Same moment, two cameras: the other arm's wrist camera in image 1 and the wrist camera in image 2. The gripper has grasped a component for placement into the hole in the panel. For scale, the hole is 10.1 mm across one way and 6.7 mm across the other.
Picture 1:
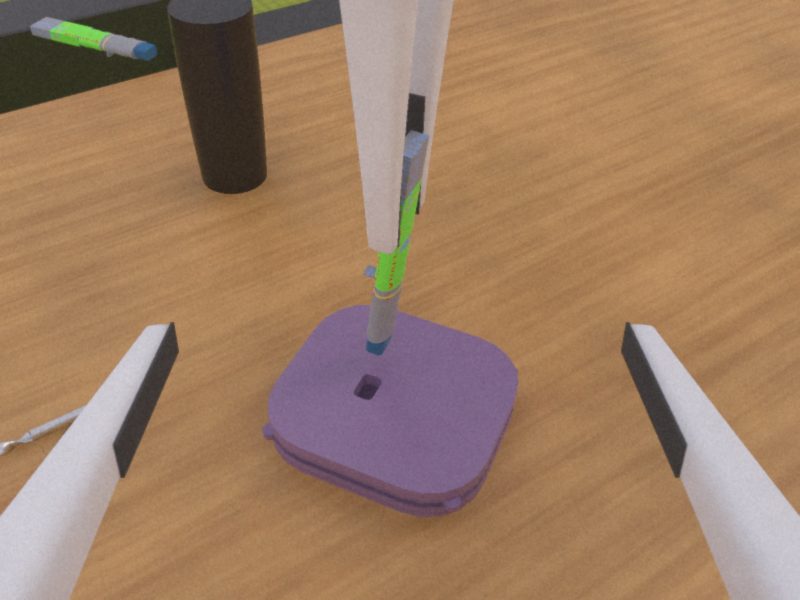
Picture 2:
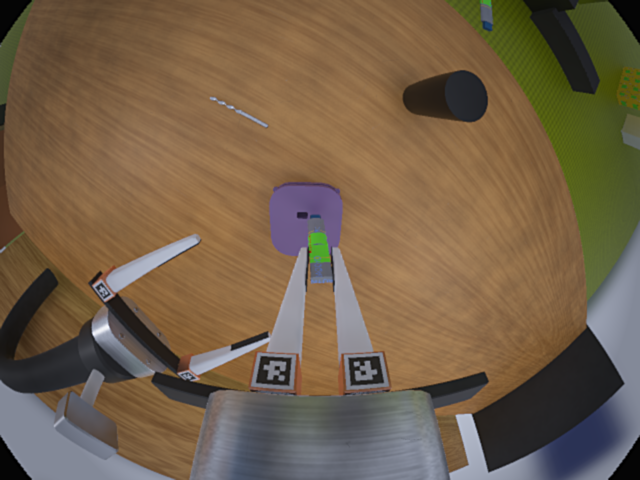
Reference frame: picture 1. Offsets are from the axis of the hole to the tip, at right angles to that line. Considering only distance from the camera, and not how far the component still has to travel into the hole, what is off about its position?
It is too far from the camera
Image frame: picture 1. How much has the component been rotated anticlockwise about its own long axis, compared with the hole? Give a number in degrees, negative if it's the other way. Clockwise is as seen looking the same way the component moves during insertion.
+2.4
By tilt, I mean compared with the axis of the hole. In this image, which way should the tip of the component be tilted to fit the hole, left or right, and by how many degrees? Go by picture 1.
Right, 6.5 degrees
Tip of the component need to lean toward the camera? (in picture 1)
No
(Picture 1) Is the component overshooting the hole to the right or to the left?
right
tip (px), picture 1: (378, 345)
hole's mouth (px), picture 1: (367, 386)
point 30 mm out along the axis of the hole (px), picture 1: (367, 320)
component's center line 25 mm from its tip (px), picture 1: (387, 287)
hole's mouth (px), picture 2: (302, 215)
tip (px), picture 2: (315, 217)
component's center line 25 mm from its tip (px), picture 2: (316, 233)
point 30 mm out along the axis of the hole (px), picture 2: (299, 231)
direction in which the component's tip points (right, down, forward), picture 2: [-0.07, -0.58, 0.81]
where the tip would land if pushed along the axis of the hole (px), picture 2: (315, 214)
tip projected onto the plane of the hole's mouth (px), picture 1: (377, 360)
